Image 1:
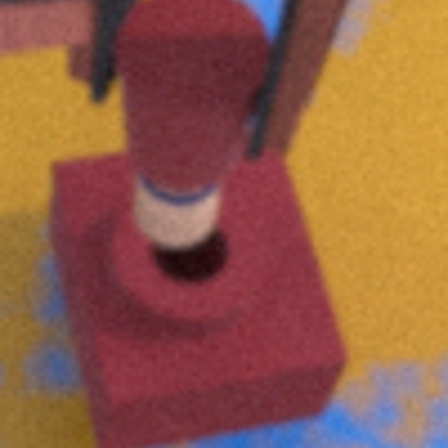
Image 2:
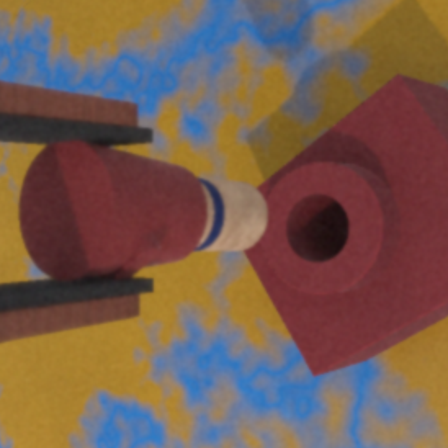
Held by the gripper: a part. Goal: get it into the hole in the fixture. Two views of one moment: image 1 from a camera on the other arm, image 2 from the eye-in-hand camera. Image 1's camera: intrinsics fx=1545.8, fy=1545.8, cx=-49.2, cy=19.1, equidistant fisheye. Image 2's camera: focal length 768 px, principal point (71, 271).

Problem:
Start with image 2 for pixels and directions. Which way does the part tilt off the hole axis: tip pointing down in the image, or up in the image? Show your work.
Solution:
Tip at (239, 216)
30 mm back along its center line: (139, 212)
If it were straight, that would be at (143, 217)
The difference has a component of 4.8 px up in the image
At about 5.68 px/mm, that's 4.8 / 5.68 = 0.8 mm
Its tail end leans asin(0.8 / 30) = 2° that way, so its tip points down in the image
Answer: down

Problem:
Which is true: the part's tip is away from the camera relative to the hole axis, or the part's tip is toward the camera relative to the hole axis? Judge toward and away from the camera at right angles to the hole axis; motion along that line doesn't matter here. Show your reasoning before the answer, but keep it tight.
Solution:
Image 2: tip at (239, 216), hole at (316, 228)
Image 1: tip at (175, 211), hole at (189, 248)
Let g be the gap along the axis, d the offset away from image 2's camera, and s the offset downward in image 2
s ≈ -2.9 mm
In image 2 it looks 14.9 mm out along the axis: 0.47 g + 0.88 d + 0.02 s = 14.9
In image 1 it looks 5.6 mm out along the axis: 0.5 g - 0.86 d - 0.12 s = 5.6
Solving: g = 20.7 mm, d = 5.9 mm
Answer: away

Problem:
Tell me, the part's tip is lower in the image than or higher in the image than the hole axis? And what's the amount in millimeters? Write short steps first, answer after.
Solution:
Tip at (239, 216), hole at (316, 228)
Gap along the axis ≈ 20.7 mm
Pushed straight in, it lands at (291, 215)
Its miss has a component of 13.3 px up in the image
Scale that way ≈ 4.57 px/mm
Offset = 13.3 / 4.57 = 2.9 mm
Answer: higher, 2.9 mm

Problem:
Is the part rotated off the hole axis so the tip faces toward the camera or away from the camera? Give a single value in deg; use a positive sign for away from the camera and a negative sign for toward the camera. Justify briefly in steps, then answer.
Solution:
If it were straight, the part would be seen about 33° from end-on
It's seen about 35° from end-on
Its tail end leans 35 - 33 = 2° away from the camera, so its tip points toward the camera
Answer: -2
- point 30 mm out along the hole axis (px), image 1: (208, 160)
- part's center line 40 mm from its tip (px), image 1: (190, 79)
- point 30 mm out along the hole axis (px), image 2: (238, 231)
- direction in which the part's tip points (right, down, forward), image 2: [0.74, -0.03, 0.68]
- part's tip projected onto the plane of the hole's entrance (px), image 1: (164, 269)
